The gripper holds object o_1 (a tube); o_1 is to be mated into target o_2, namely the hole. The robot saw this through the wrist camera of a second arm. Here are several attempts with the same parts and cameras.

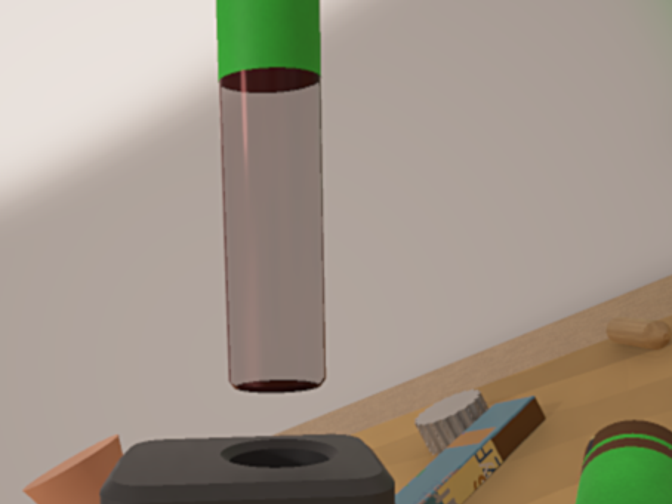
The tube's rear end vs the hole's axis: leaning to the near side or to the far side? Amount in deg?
0 degrees
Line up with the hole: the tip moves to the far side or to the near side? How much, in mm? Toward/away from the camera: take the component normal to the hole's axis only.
0.0 mm
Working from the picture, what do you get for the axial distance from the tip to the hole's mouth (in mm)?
9.6 mm

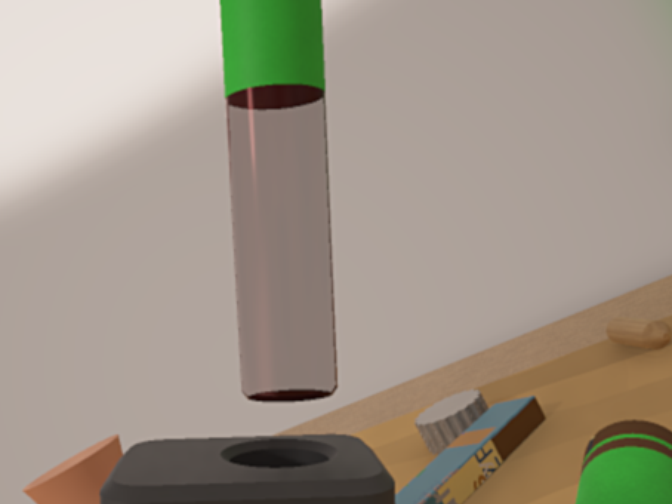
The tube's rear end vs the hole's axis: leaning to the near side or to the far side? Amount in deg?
far side, 1 degree
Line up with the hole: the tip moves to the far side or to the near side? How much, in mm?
near side, 1.4 mm
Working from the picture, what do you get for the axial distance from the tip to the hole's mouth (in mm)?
7.9 mm

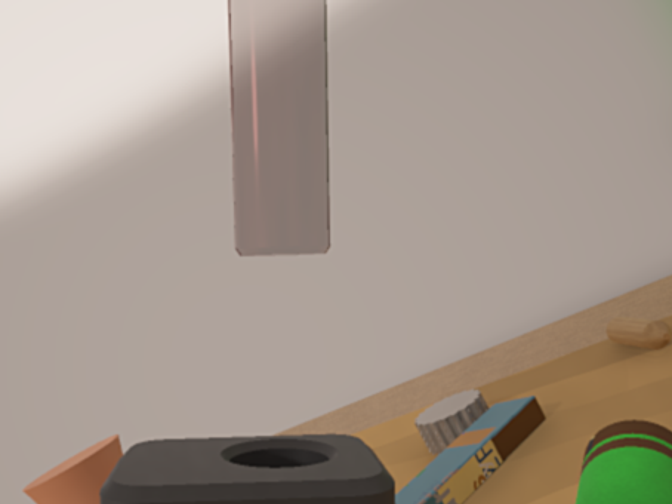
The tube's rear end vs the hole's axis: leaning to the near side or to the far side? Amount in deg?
0 degrees
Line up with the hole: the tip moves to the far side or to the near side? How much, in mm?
near side, 5.1 mm
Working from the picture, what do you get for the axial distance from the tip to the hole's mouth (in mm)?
28.0 mm

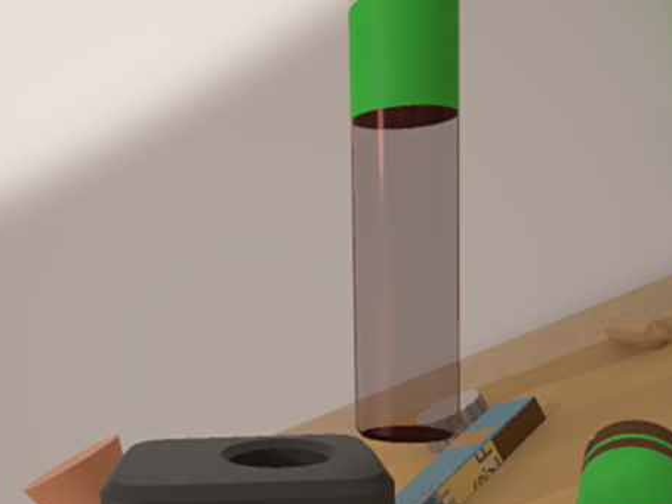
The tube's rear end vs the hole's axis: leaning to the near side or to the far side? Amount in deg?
far side, 2 degrees
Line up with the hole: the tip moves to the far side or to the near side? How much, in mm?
far side, 3.4 mm
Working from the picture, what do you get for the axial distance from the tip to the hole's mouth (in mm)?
3.4 mm

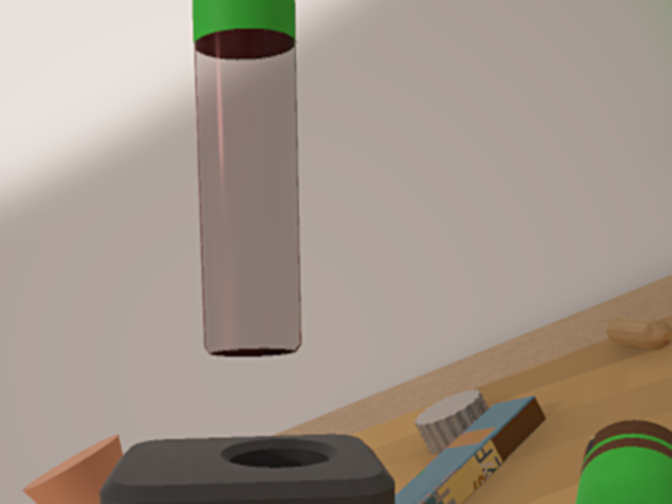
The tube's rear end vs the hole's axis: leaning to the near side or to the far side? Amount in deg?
0 degrees
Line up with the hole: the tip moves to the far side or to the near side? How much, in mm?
near side, 0.2 mm
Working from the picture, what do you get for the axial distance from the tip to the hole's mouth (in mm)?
14.4 mm

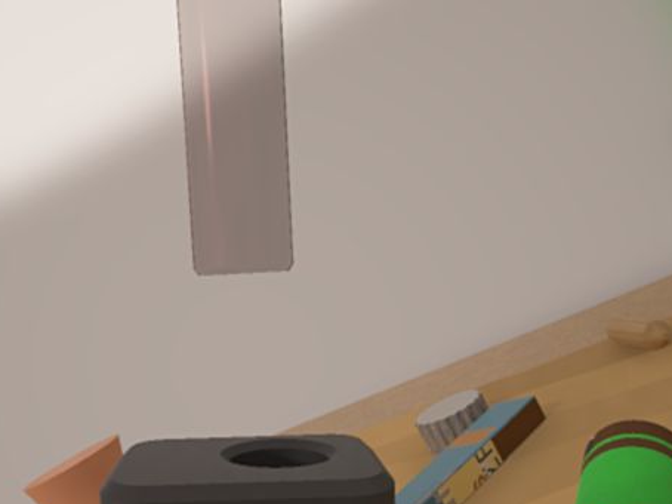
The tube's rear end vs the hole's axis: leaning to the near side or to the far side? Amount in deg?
0 degrees
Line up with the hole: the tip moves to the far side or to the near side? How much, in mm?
far side, 1.1 mm
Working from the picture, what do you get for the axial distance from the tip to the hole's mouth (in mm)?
25.5 mm

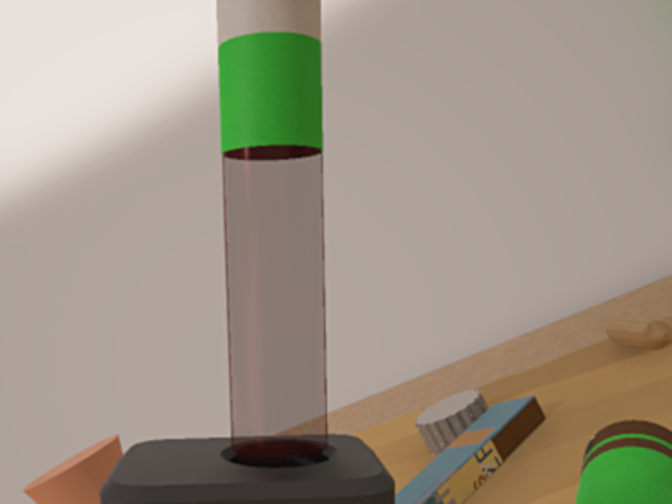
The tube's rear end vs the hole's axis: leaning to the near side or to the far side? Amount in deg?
0 degrees
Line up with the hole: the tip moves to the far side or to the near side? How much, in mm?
0.0 mm
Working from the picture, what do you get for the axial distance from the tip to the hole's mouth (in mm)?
0.1 mm

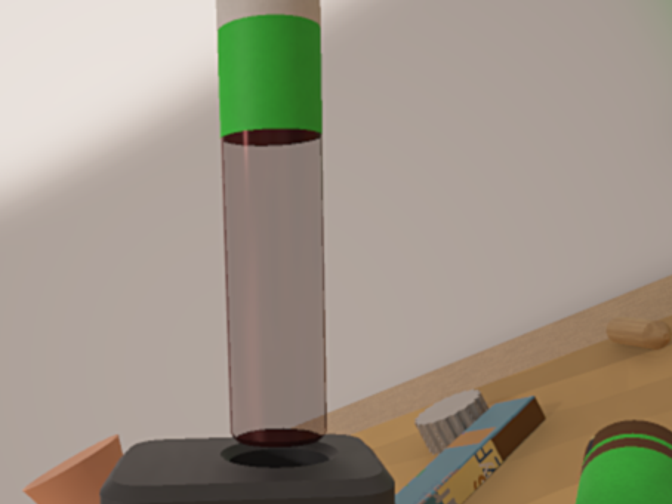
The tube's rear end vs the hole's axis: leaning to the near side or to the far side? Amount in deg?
0 degrees
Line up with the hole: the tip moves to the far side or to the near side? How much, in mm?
0.0 mm
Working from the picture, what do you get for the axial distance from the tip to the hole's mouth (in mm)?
2.2 mm
